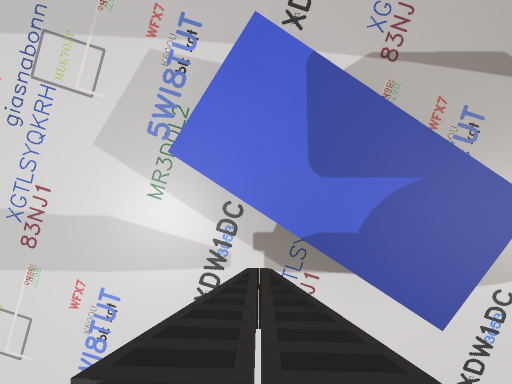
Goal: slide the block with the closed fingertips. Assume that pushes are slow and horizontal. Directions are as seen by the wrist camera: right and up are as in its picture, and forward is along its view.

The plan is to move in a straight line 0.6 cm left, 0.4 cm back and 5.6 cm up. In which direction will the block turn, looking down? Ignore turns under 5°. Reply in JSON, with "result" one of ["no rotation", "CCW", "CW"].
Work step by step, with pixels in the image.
The push goes from [259, 277] to [247, 162].
In the image, it goes mostly up.
The center of mass is at [332, 176].
The push's line passes left of the center of mass.
Pushing up, left of the center of mass, turns it clockwise.
Answer: {"result": "CW"}
